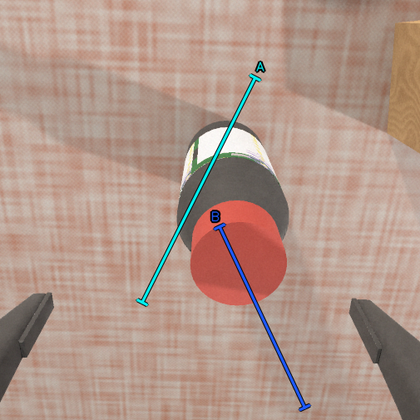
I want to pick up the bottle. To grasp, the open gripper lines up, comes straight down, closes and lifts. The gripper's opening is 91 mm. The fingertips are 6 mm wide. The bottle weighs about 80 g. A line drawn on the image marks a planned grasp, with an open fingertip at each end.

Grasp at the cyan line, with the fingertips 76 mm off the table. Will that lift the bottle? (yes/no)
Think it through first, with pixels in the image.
Open fingertips: [142, 302] and [255, 77]
Way in: clear.
The fingers overlap it by 28 mm from their tips.
They meet a corner or a slope.
That's too steep for friction to hold.
Answer: no
